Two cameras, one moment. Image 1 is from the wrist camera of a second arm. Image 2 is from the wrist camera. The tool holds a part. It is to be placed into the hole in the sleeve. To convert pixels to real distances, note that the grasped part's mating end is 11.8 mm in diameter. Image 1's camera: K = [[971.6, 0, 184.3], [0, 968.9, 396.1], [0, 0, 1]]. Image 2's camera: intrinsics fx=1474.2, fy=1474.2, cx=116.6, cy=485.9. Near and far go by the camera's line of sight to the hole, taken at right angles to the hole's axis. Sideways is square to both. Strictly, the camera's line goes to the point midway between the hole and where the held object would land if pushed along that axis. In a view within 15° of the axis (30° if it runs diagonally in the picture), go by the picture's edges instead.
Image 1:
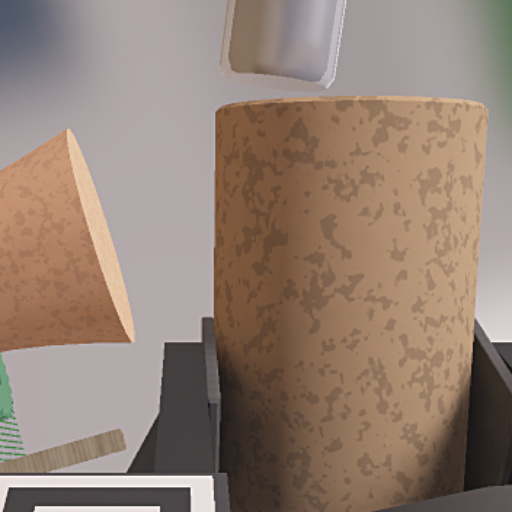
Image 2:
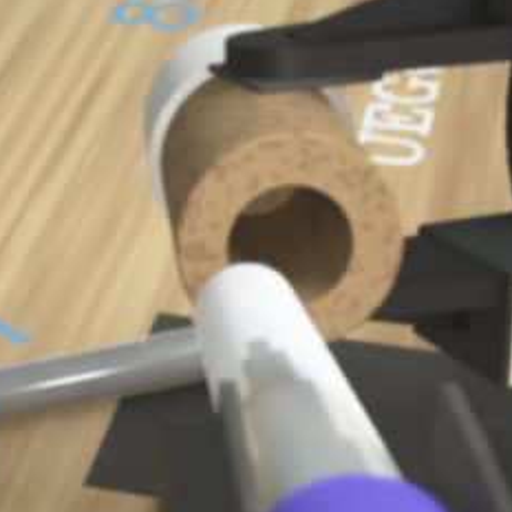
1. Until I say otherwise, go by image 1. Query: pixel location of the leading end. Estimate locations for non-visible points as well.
[274, 82]

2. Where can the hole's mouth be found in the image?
[349, 108]

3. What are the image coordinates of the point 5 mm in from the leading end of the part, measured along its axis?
[281, 31]

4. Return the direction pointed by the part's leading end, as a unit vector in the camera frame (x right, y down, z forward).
[-0.13, 0.97, 0.20]

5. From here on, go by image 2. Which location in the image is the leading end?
[245, 314]

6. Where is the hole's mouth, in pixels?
[290, 247]

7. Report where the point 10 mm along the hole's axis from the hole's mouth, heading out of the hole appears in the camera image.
[301, 275]

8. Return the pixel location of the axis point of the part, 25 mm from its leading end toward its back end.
[267, 370]

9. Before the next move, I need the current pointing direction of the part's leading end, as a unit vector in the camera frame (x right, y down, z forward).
[-0.01, -0.33, 0.94]

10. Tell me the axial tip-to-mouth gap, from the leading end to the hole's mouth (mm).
3

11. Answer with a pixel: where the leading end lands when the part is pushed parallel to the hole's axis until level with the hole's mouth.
[242, 305]

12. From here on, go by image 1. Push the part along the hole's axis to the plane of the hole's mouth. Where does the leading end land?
[274, 112]

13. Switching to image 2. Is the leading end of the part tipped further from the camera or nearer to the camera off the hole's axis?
Further

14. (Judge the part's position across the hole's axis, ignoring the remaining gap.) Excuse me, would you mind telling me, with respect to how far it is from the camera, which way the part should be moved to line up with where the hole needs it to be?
Nearer the camera

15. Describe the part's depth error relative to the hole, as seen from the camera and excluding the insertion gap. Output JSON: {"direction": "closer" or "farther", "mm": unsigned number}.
{"direction": "farther", "mm": 5}

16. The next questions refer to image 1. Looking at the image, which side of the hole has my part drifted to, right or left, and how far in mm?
Left, 7 mm

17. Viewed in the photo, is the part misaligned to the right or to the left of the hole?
Left
